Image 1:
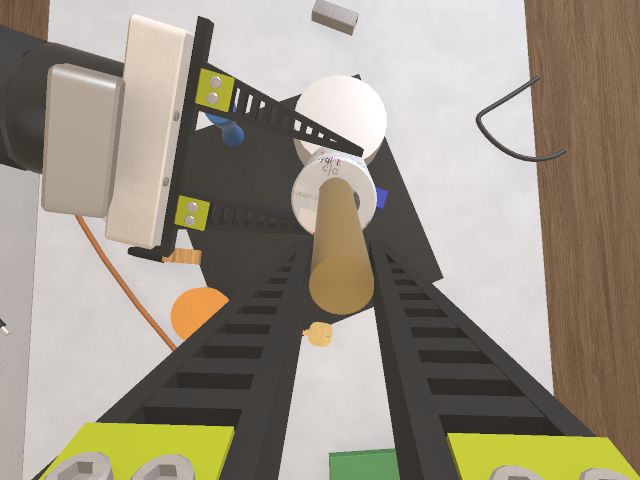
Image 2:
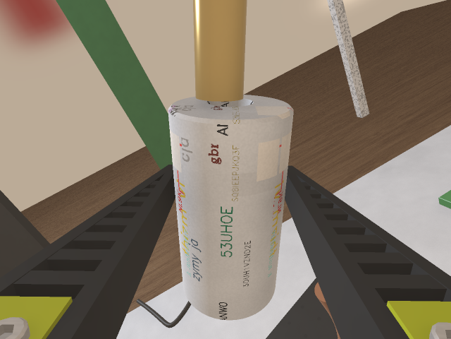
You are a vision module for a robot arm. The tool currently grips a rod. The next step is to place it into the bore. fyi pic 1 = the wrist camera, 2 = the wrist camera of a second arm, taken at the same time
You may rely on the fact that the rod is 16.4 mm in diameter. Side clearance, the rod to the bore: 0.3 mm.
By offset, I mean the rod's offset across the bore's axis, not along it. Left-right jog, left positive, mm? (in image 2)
-4 mm
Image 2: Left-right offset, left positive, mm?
4 mm
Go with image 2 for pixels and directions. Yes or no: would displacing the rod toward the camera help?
No
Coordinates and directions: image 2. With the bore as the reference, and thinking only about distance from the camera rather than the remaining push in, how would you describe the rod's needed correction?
Further from the camera
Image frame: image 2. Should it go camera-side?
No.
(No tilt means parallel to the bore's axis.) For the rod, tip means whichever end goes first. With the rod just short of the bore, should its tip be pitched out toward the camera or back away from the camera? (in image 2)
Back away from the camera
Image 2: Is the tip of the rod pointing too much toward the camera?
Yes
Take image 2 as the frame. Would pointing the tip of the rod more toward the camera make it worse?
Yes
